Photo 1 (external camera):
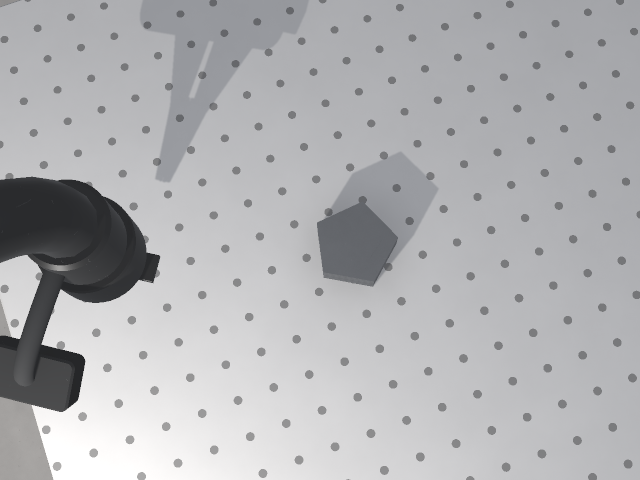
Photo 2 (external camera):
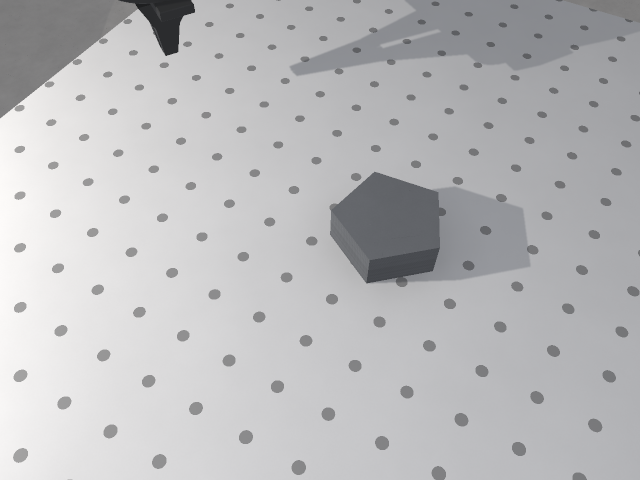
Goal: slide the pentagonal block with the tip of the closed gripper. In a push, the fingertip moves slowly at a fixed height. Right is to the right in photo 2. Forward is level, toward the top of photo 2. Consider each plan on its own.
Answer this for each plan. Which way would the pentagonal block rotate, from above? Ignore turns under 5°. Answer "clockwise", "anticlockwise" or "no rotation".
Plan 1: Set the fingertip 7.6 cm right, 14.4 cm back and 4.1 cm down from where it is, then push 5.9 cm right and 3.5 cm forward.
clockwise
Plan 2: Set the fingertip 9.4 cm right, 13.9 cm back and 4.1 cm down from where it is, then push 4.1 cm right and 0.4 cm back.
anticlockwise
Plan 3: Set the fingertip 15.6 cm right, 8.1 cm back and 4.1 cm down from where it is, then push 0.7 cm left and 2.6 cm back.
no rotation
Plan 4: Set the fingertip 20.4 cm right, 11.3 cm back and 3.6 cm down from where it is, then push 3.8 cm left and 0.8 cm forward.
anticlockwise
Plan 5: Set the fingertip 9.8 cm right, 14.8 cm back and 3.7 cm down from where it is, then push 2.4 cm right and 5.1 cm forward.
clockwise
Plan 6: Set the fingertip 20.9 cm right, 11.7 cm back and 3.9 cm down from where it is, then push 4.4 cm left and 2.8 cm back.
clockwise
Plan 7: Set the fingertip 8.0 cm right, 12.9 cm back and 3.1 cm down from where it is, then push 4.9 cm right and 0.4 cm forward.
no rotation
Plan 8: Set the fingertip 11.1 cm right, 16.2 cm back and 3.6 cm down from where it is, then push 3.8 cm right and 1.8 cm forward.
anticlockwise
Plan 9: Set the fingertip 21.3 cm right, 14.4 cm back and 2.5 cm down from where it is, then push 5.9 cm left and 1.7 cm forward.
no rotation
